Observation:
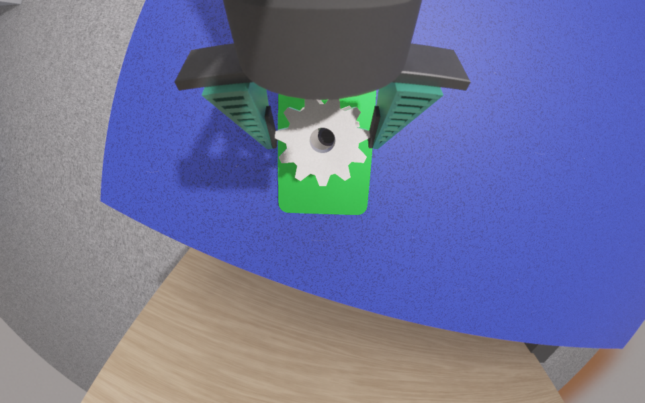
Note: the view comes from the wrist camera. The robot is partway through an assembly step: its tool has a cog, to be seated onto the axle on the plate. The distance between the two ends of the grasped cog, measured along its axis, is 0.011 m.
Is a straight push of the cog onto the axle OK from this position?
No. Shift the cog 4 mm right. Then push it straight on.
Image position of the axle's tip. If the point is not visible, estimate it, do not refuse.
(328, 136)
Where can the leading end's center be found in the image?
(322, 137)
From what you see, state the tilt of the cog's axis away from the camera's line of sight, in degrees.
7 deg
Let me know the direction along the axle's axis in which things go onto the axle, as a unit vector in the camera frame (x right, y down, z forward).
[0.00, -0.35, 0.94]
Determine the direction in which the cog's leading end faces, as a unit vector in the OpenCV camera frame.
[0.00, -0.35, 0.94]
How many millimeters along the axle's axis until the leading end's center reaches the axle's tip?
Hard to tell from nearly end-on: about 1 to 19 mm. A side view would settle it.
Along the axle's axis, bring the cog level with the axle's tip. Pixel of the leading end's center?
(322, 135)
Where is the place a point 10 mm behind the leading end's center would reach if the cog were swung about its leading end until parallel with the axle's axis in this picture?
(322, 140)
